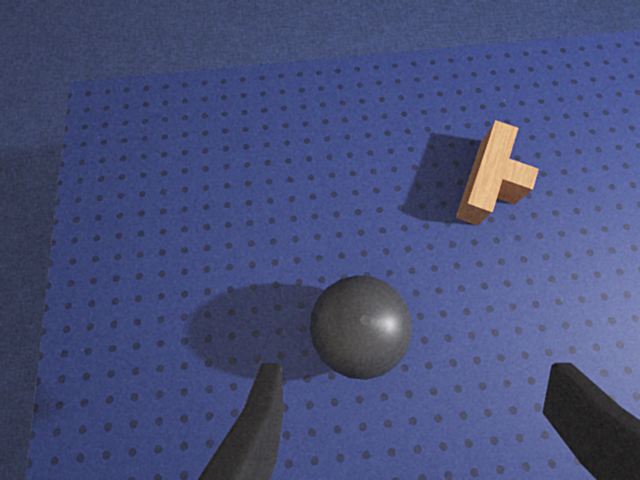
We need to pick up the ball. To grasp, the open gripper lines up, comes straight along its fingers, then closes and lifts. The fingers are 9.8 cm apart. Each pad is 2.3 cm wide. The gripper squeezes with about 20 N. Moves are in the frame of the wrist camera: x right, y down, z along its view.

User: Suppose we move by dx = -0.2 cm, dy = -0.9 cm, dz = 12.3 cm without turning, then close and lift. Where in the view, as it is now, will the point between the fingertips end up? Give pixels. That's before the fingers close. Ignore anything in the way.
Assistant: [367, 308]

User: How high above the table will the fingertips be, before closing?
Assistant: 3.9 cm

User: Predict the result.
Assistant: It's held firmly, and lifts cleanly.

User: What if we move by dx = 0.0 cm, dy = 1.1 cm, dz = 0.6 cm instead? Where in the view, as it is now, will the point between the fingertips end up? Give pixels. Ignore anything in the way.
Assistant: [410, 411]
